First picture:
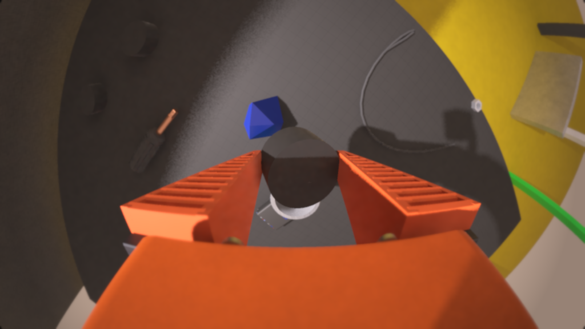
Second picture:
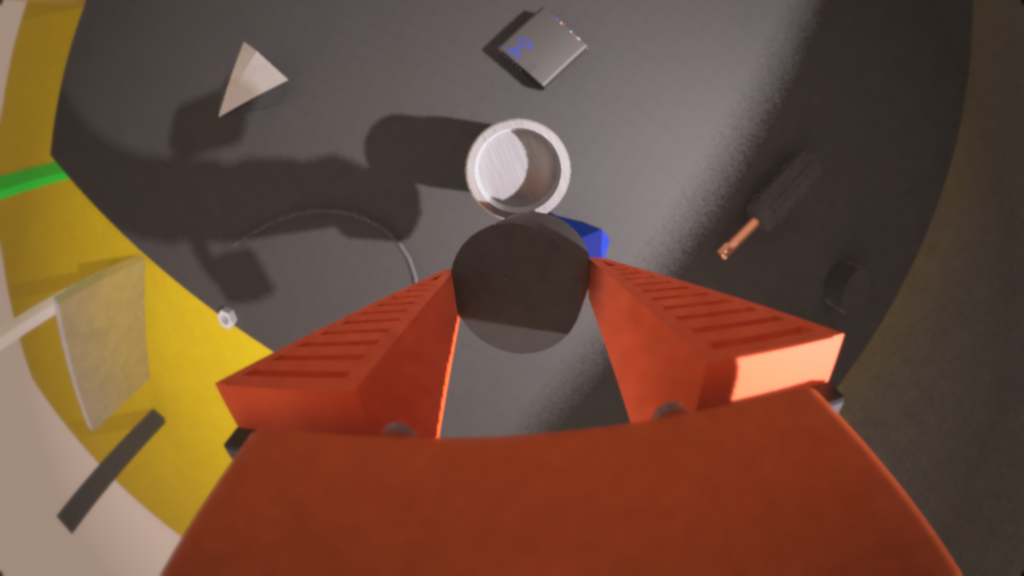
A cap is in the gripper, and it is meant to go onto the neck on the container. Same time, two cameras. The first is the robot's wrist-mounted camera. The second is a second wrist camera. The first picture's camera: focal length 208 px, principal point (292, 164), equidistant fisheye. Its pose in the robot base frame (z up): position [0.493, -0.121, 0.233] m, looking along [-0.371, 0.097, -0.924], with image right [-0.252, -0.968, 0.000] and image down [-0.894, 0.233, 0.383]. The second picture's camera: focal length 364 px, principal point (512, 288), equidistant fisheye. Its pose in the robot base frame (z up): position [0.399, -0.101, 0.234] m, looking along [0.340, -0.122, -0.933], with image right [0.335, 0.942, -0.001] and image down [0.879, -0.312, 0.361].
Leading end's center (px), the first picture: (291, 158)
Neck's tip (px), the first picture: (295, 199)
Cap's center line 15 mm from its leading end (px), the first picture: (299, 167)
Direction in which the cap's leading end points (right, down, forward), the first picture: [-0.30, -0.41, 0.86]
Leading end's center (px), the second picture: (534, 268)
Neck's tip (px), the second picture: (518, 170)
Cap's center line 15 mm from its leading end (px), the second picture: (523, 280)
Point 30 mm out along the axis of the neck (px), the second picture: (519, 175)
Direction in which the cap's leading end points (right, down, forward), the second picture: [0.31, -0.33, 0.89]
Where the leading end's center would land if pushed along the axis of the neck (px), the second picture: (533, 263)
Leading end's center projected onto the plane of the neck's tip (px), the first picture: (291, 154)

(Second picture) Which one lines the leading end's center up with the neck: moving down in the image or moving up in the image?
Up

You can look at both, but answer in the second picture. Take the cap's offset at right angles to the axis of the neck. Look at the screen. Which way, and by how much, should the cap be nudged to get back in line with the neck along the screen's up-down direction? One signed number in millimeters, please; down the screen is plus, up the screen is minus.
-37.7 mm

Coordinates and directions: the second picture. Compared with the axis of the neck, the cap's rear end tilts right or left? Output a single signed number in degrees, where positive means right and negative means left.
-17.9

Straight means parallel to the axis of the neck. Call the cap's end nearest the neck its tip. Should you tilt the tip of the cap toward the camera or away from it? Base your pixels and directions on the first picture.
away
